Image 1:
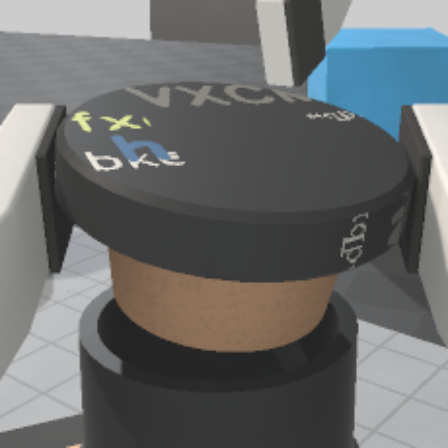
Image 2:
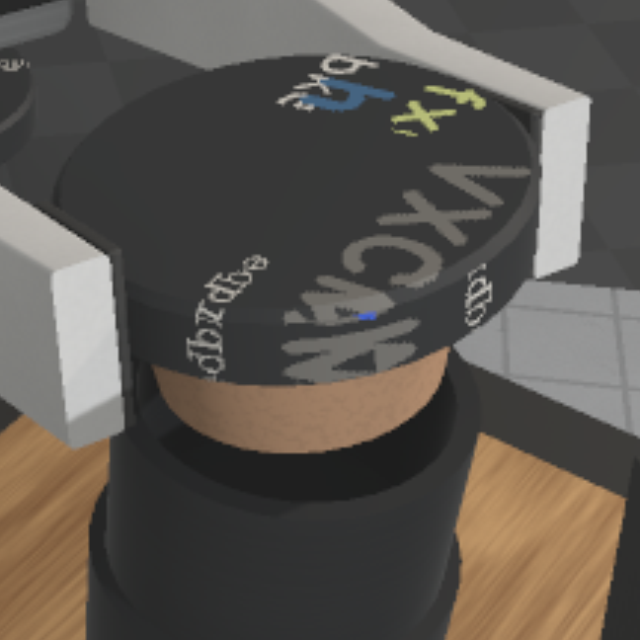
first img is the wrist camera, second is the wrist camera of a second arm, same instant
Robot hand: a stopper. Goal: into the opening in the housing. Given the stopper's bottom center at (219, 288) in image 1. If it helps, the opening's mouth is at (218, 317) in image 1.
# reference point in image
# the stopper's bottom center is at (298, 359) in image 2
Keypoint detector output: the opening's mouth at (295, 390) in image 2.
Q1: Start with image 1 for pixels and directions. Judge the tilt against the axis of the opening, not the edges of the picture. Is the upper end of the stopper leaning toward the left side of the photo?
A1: No

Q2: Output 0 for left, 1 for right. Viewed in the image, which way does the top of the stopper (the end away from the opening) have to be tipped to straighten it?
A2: 0

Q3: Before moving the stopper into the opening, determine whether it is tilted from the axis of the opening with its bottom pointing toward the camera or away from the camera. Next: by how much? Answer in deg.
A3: 6 deg away

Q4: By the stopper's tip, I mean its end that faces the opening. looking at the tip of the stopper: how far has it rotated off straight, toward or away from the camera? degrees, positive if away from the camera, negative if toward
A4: +6°

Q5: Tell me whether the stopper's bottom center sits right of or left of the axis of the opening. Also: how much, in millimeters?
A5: 0.2 mm right
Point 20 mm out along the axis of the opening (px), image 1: (217, 186)
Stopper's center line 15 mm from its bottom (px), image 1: (230, 194)
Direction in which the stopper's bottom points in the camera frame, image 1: [-0.10, 0.93, 0.36]
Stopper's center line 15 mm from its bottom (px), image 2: (293, 243)
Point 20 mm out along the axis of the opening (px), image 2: (316, 240)
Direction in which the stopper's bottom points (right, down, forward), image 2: [0.15, 0.73, 0.67]
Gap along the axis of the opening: 4.5 mm
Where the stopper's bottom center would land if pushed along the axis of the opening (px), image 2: (294, 391)
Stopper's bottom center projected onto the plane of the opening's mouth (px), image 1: (219, 317)
